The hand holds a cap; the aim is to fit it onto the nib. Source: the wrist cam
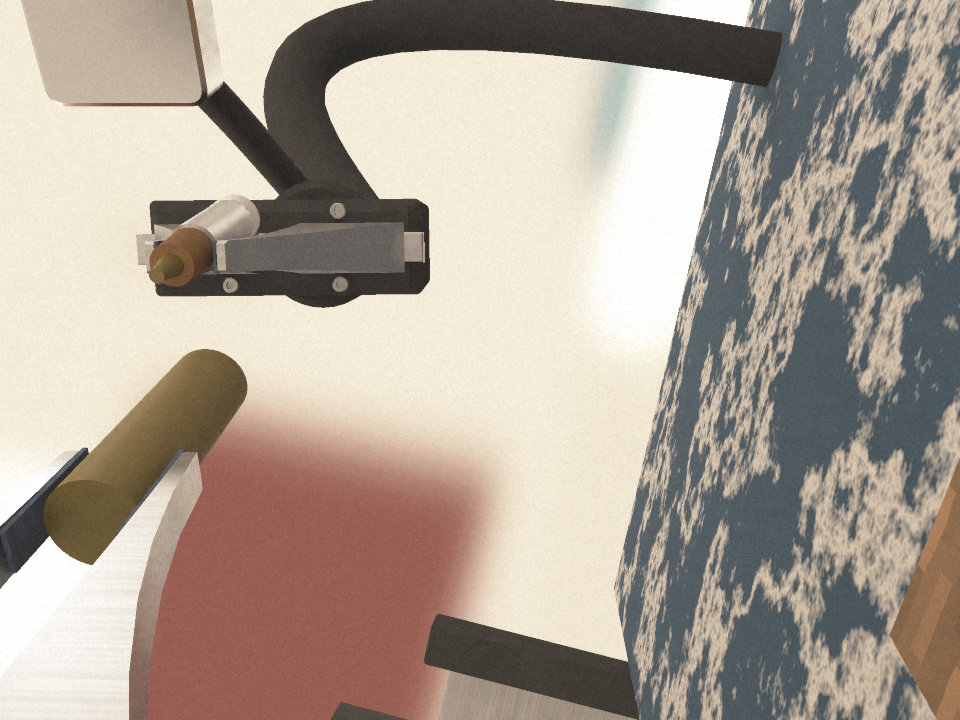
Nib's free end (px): (156, 276)
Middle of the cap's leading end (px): (210, 382)
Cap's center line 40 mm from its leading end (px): (119, 494)
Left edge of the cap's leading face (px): (174, 382)
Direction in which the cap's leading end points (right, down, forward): [0.03, -0.39, 0.92]
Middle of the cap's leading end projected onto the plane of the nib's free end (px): (214, 378)
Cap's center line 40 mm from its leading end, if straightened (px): (119, 495)
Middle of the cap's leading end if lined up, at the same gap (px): (152, 279)
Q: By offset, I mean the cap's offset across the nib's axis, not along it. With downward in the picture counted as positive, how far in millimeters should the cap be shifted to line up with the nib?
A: -21 mm
